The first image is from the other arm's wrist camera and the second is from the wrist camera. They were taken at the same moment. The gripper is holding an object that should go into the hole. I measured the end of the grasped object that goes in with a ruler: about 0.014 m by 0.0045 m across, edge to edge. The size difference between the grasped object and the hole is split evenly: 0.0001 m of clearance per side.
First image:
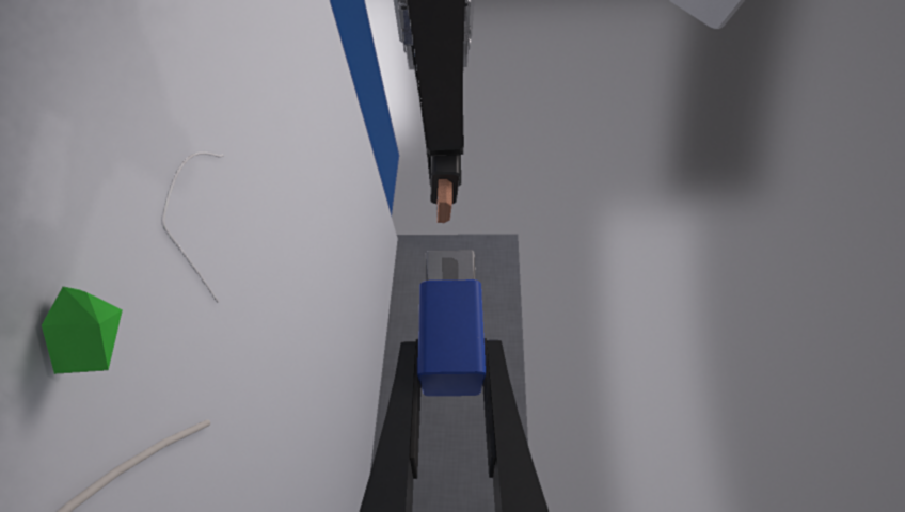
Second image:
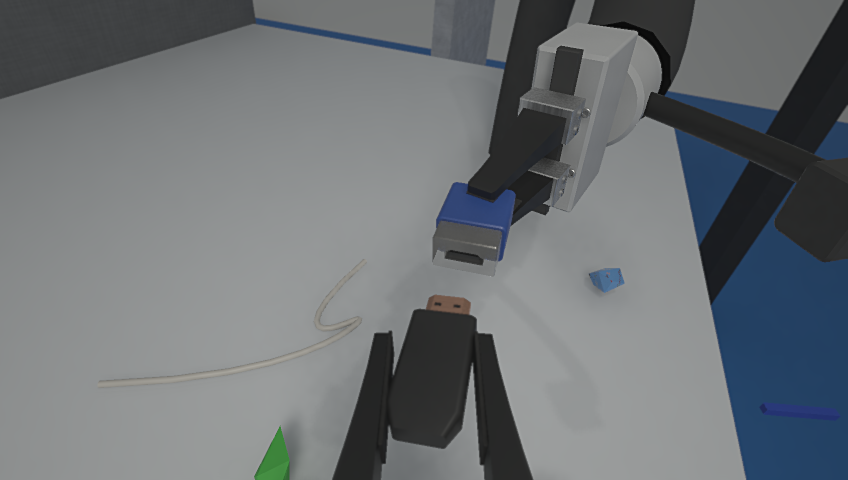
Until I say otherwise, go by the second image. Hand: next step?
Tilt the object's back end 4° to the left, pivoting on its tip. Roll it 3° clockwise, as seen from its back end. Shift the object 1.6 mm nearer to the camera. Then guide it straight in.

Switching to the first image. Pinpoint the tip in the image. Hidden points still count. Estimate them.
(444,213)

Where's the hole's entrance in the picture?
(450,268)

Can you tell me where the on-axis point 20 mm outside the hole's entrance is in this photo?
(449,214)

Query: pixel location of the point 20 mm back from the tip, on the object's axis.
(444,162)

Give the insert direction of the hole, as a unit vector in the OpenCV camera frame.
[0.02, 0.88, -0.47]

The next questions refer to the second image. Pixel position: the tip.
(449,300)

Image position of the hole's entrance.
(463,257)

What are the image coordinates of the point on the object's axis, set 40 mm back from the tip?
(424,410)

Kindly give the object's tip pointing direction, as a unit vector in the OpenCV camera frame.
[0.21, -0.61, 0.76]

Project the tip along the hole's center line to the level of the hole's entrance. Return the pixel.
(463,260)

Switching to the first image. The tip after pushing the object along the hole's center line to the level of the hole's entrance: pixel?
(444,268)
